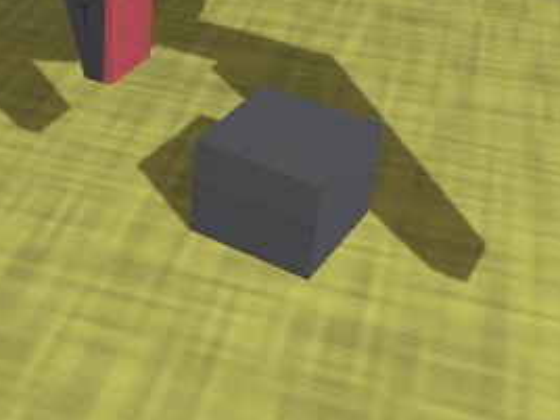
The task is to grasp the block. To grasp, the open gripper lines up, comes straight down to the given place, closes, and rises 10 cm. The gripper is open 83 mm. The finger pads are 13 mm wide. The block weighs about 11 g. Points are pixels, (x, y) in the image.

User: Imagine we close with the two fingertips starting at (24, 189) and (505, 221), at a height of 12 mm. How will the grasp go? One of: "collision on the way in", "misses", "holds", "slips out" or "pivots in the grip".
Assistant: slips out
